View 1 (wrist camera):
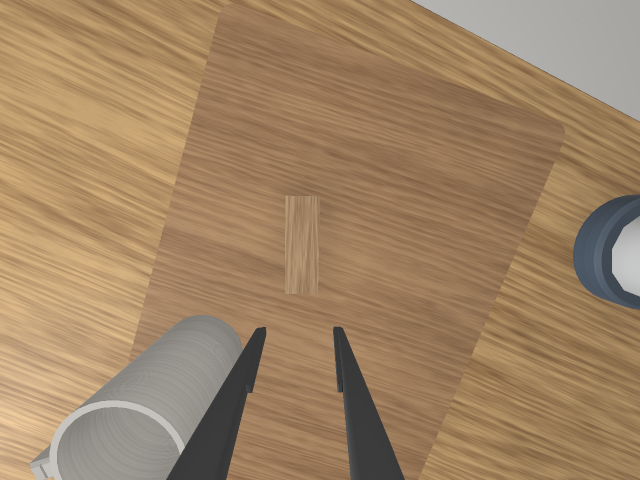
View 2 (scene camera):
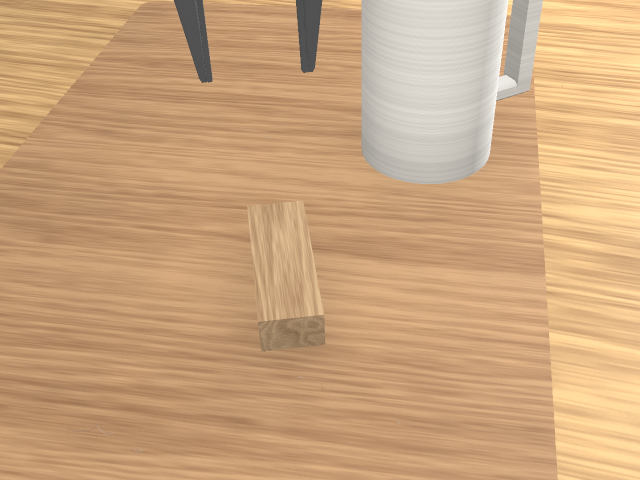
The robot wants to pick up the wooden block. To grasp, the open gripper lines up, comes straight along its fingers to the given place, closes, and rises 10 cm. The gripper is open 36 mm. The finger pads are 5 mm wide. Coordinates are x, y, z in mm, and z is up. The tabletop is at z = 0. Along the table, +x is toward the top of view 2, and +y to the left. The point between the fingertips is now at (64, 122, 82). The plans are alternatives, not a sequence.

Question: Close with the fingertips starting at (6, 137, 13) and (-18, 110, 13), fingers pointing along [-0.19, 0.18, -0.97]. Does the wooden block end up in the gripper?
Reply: No

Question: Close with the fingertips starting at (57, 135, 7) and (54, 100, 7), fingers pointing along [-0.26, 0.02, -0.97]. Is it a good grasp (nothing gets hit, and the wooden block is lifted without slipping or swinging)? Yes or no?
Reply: Yes

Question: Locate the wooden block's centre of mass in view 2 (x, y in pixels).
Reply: (283, 270)

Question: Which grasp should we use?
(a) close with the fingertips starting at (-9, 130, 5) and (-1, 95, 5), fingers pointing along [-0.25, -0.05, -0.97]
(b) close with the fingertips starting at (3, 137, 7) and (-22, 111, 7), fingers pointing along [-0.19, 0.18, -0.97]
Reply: (a)

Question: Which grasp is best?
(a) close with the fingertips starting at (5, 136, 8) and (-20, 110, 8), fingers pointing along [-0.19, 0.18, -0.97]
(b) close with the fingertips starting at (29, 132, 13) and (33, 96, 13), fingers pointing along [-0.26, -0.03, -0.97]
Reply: (b)

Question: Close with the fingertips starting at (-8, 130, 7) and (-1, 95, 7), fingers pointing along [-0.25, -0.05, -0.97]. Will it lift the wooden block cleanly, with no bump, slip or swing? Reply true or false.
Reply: true

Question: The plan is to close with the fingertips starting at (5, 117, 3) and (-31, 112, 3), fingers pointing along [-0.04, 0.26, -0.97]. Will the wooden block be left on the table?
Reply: Yes.

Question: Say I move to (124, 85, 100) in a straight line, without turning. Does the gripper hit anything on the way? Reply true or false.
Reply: true

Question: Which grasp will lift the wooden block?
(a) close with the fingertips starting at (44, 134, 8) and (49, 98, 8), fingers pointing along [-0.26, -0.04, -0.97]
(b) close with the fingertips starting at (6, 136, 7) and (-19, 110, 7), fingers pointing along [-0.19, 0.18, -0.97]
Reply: (a)

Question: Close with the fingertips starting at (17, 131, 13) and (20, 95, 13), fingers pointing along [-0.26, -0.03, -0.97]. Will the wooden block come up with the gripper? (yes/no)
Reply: yes
